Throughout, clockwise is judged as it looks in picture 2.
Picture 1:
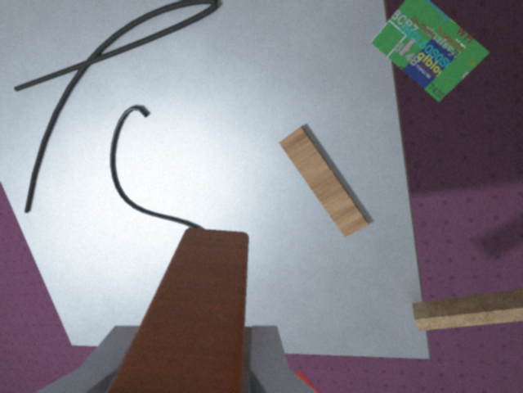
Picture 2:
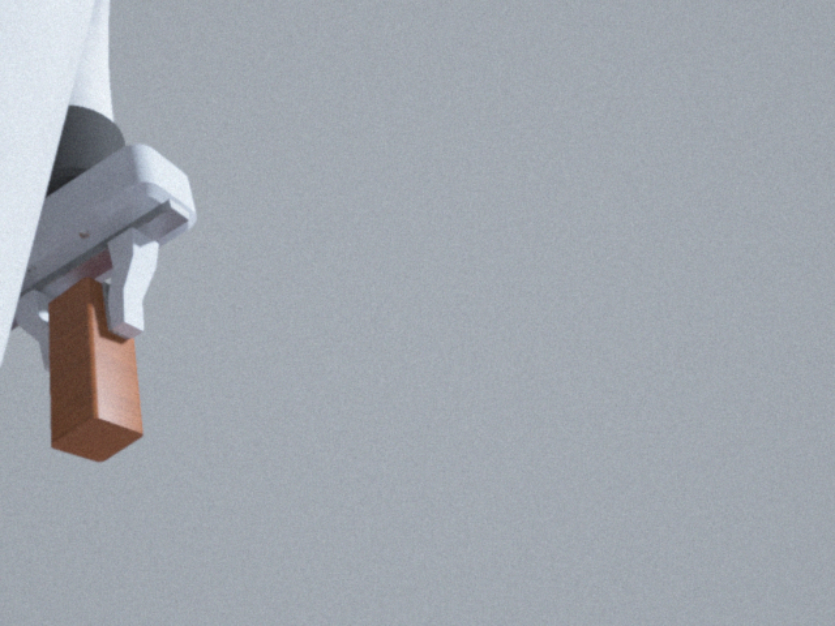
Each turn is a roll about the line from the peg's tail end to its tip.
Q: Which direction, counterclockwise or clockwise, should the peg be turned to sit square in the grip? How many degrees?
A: 5° clockwise
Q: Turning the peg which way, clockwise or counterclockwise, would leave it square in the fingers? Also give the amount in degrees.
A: 5° clockwise
